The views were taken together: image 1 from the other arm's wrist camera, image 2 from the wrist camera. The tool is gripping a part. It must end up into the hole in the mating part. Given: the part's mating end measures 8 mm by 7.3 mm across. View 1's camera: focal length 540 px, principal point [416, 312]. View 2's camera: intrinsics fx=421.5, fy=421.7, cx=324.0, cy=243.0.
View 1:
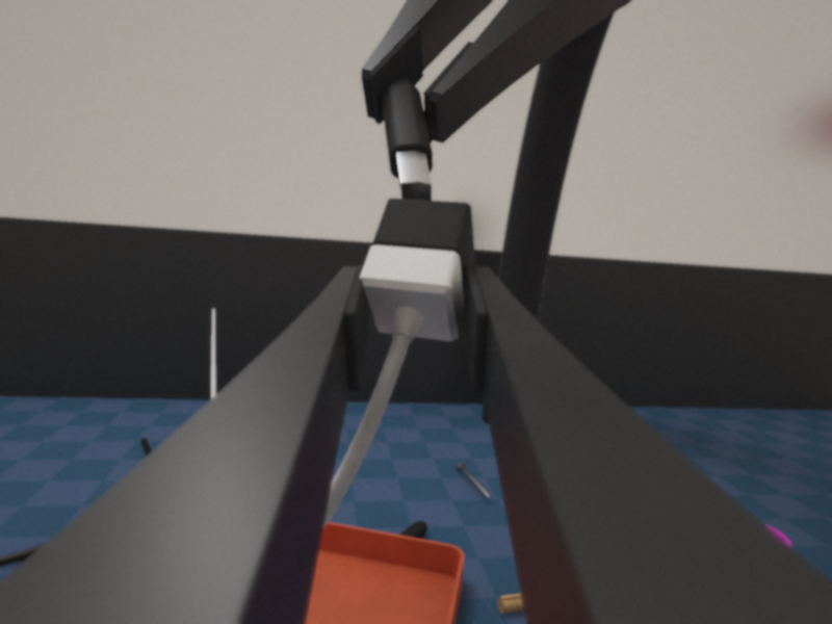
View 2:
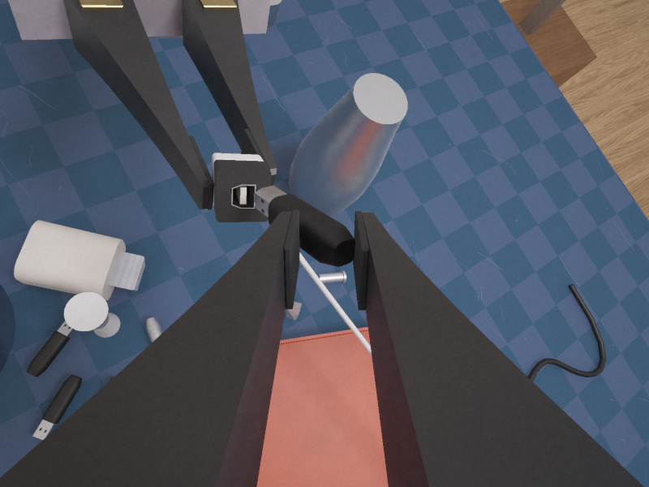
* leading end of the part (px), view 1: [416, 194]
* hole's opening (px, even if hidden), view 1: [432, 231]
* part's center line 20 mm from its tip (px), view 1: [408, 144]
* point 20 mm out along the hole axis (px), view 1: [449, 173]
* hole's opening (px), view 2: [243, 196]
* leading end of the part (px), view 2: [263, 198]
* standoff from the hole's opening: 9.0 mm
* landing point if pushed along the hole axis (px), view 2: [259, 189]
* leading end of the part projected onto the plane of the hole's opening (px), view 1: [407, 221]

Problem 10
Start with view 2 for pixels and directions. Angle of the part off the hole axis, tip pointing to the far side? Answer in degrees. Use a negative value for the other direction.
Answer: -9

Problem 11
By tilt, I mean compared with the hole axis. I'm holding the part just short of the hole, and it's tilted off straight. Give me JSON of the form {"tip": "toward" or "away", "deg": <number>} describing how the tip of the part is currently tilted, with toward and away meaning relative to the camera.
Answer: {"tip": "toward", "deg": 9}

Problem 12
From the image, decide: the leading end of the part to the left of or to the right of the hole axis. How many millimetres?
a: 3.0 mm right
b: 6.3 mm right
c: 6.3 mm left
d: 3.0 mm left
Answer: b

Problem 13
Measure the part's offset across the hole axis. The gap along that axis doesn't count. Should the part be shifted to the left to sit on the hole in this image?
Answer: Yes

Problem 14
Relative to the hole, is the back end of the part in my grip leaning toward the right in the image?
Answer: Yes

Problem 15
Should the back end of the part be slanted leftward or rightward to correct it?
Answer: It should be slanted leftward.

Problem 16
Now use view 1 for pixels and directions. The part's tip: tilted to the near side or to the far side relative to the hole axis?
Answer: near side

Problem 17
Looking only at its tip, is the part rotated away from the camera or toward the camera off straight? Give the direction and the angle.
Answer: Toward the camera, 7°
